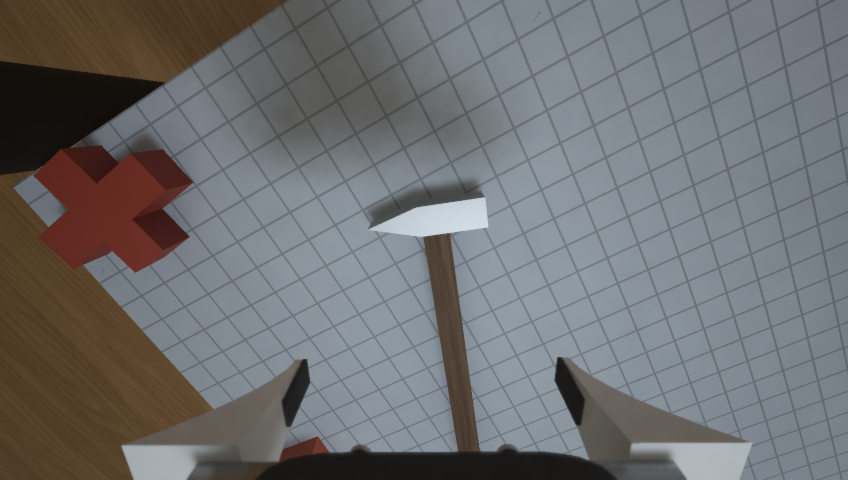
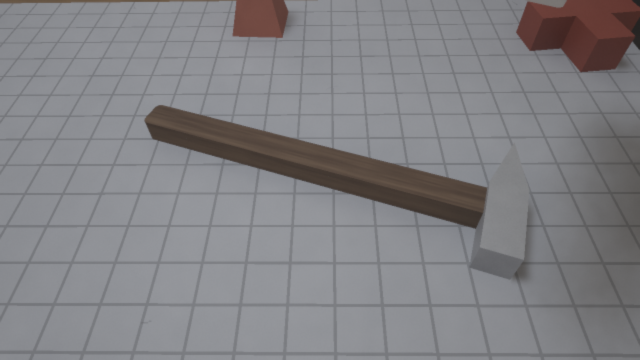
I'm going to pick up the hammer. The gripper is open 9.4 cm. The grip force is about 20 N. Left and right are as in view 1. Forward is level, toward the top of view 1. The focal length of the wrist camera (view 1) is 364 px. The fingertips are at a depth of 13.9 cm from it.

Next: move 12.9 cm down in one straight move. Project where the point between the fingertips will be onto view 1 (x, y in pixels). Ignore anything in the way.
[429, 251]

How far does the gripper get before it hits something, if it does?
All the way

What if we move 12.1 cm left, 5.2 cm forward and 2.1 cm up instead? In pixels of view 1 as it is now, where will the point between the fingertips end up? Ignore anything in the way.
[6, 263]

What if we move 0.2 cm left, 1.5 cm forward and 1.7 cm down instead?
[425, 312]

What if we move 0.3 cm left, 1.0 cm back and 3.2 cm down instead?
[425, 342]

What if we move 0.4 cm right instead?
[441, 369]

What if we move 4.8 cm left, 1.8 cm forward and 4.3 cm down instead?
[331, 278]

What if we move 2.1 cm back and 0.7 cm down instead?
[431, 400]

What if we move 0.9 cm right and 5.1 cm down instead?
[448, 304]

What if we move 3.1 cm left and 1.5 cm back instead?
[352, 401]
